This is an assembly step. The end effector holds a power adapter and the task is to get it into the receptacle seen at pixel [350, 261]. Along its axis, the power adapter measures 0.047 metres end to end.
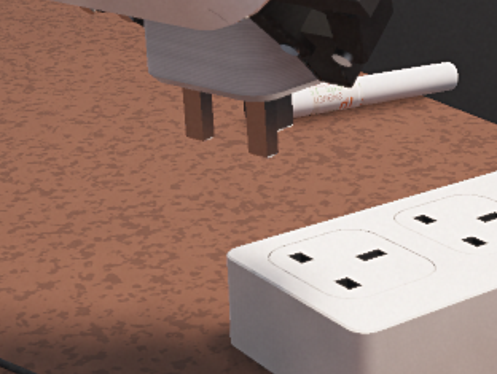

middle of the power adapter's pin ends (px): [257, 136]
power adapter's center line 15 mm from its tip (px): [254, 79]
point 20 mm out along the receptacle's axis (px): [350, 195]
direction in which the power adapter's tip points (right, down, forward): [0.04, 0.93, 0.37]
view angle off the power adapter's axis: 72.0 deg
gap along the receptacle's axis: 44.8 mm
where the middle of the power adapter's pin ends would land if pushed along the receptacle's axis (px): [262, 295]
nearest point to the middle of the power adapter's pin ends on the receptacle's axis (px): [350, 110]
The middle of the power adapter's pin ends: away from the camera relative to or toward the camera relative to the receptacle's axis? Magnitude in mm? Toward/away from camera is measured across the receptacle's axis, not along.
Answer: 21.2 mm toward
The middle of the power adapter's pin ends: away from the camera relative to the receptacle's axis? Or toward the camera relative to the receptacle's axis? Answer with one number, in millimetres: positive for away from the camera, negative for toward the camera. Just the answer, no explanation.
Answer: -21.2
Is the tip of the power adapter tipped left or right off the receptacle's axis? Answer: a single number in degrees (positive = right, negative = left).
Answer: 1.1
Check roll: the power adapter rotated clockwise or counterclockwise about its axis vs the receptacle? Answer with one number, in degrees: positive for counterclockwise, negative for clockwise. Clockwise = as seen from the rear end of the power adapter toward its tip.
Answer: 12.7
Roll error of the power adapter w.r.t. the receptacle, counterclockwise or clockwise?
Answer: counterclockwise
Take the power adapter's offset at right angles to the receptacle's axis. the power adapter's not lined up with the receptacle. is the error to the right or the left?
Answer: to the left
